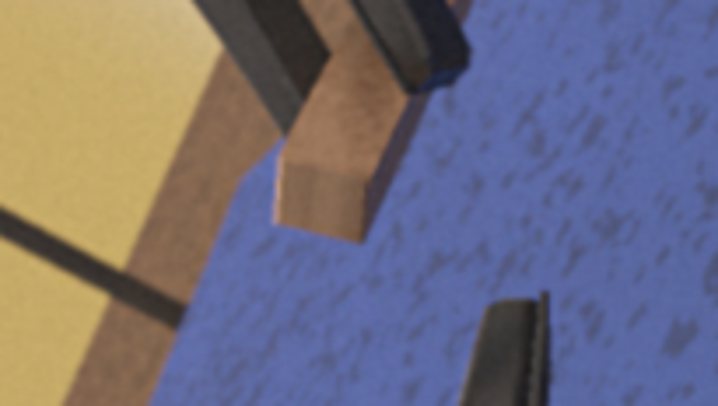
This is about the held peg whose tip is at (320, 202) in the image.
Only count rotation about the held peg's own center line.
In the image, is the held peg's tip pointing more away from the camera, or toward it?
Toward

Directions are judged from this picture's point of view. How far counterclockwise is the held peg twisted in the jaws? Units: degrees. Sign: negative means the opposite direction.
31

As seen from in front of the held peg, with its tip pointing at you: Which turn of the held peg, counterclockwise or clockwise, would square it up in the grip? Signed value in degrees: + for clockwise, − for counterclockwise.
31

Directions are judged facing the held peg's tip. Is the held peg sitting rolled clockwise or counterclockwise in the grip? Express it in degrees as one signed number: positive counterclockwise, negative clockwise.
31
